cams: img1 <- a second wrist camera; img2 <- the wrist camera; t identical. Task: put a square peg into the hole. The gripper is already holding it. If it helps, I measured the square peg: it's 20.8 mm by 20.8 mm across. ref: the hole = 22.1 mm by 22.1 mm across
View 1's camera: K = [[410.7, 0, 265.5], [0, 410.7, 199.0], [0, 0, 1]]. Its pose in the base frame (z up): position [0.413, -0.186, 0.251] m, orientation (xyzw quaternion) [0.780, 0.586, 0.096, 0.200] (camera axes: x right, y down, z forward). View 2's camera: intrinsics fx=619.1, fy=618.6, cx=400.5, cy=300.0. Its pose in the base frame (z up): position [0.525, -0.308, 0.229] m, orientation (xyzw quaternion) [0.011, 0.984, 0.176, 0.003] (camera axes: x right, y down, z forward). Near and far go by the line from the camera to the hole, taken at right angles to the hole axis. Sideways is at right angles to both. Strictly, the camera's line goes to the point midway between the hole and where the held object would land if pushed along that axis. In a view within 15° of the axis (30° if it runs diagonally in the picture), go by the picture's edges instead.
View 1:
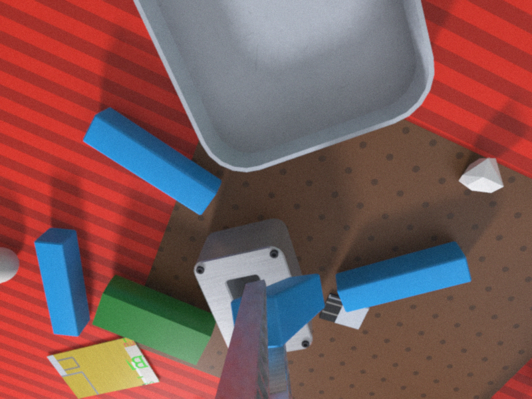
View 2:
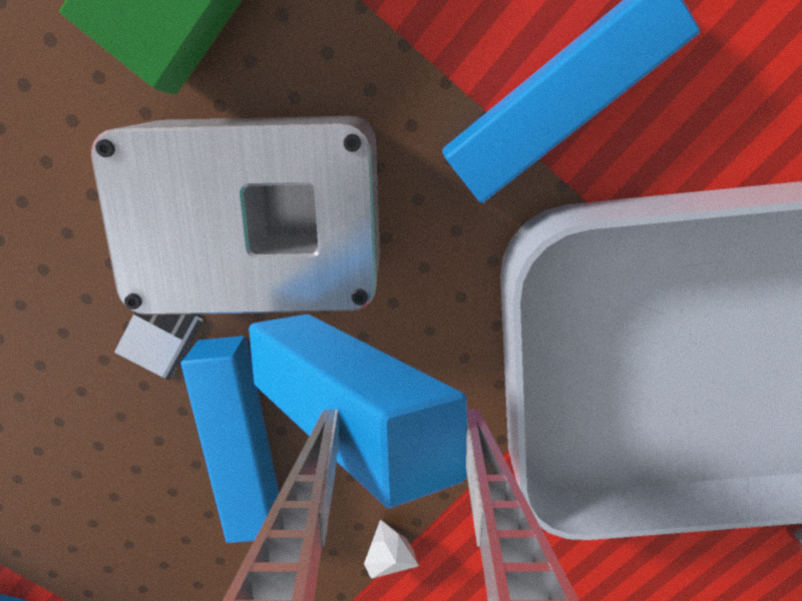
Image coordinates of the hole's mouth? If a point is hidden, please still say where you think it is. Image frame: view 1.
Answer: (246, 291)
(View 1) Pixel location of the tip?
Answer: (305, 292)
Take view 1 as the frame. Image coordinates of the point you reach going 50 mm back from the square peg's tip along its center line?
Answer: (281, 307)
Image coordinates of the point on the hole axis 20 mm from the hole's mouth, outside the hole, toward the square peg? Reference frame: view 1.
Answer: (242, 312)
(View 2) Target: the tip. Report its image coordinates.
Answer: (282, 349)
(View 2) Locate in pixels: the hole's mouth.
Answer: (280, 221)
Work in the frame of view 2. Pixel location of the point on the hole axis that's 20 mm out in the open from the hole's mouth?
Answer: (267, 236)
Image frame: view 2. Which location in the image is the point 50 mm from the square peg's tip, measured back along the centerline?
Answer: (352, 397)
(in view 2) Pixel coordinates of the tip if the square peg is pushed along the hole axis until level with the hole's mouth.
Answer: (288, 335)
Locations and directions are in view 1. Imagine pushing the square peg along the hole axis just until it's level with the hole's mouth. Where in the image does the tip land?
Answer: (305, 281)
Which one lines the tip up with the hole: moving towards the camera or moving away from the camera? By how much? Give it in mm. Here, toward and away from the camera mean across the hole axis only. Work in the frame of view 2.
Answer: towards, 33.5 mm
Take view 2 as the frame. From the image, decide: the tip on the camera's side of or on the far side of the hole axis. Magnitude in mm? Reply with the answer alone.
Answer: far side, 33.5 mm
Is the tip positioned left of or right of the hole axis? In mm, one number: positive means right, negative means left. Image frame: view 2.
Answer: 20.2
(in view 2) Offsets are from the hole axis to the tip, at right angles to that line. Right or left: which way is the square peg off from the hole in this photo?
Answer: It's off to the right.
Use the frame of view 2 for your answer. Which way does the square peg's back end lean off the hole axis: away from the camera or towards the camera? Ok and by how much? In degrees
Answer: towards, 24 degrees
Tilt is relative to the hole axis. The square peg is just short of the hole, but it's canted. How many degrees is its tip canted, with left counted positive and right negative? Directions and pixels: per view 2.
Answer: +22°
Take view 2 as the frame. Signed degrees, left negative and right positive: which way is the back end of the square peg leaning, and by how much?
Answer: +22°
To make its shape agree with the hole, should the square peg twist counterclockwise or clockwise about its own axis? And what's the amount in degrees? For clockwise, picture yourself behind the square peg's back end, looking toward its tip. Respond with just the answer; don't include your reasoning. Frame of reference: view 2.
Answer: counterclockwise, 1 degree
